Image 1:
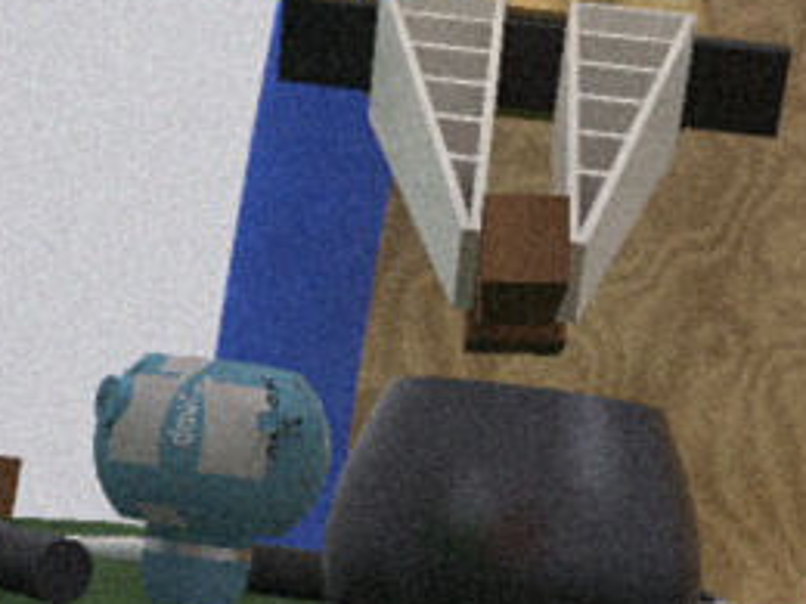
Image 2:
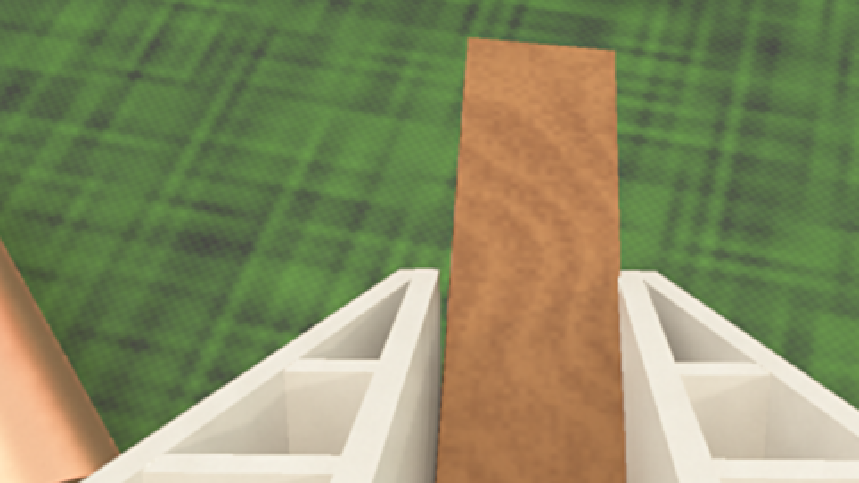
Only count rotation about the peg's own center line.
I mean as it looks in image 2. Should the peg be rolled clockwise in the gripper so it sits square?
No
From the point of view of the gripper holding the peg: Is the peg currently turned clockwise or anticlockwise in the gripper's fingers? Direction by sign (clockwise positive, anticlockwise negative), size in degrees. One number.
6
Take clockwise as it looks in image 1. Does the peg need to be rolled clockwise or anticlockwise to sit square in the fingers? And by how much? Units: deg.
6° clockwise
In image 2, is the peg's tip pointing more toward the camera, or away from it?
Away
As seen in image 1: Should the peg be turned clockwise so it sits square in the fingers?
Yes
